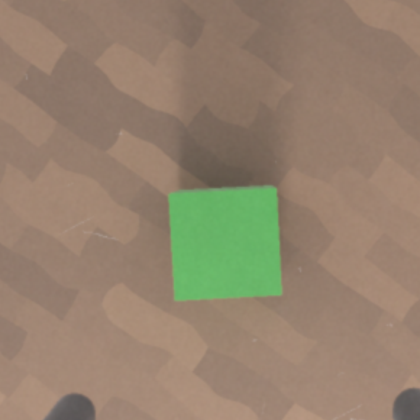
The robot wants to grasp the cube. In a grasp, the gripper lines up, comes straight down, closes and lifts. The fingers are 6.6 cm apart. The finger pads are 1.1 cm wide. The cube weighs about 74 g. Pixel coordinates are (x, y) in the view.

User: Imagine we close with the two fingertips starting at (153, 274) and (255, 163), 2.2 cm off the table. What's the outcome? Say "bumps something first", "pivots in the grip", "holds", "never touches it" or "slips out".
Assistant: slips out
